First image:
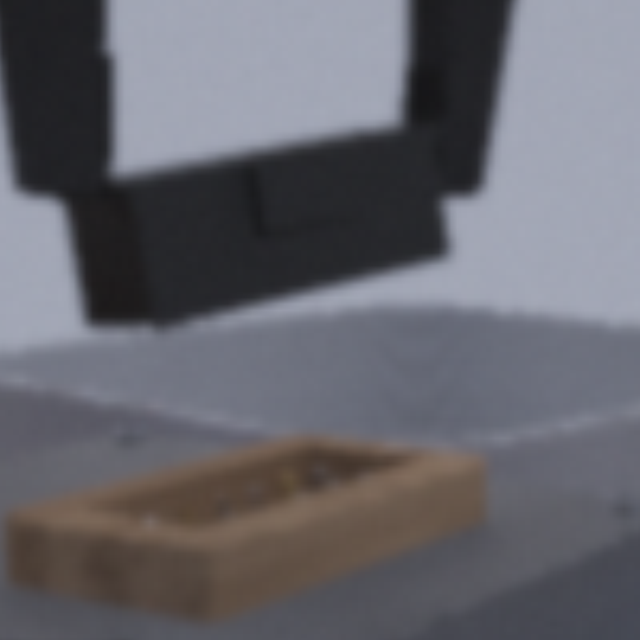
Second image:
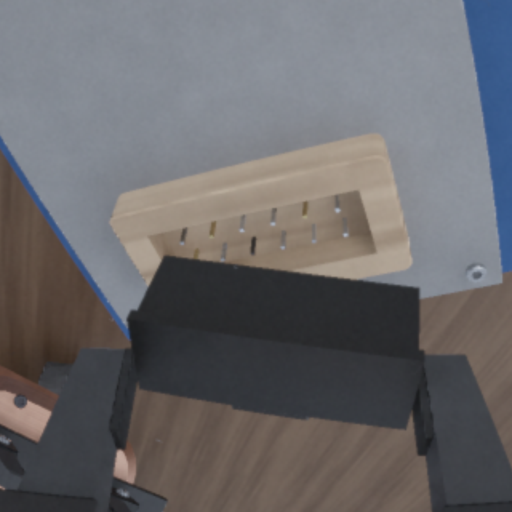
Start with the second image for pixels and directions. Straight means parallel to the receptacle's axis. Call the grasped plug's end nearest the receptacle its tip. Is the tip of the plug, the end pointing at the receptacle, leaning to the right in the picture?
Yes

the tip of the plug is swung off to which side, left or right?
right

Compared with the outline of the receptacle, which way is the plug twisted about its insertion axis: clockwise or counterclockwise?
It's twisted clockwise.

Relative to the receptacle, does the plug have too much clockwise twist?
Yes.

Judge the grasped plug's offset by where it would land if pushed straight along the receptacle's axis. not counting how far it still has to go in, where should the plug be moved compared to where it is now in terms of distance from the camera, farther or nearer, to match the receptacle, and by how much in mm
farther, 5.2 mm

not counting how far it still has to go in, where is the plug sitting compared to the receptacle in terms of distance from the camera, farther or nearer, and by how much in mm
nearer, 5.2 mm

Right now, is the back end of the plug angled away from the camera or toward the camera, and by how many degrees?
Toward the camera, 4.5 degrees

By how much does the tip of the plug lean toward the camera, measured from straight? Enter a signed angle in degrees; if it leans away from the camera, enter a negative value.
-4.5°

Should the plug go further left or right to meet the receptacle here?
left

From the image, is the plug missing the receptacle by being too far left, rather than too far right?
No

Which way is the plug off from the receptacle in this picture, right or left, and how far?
Right, 5.2 mm
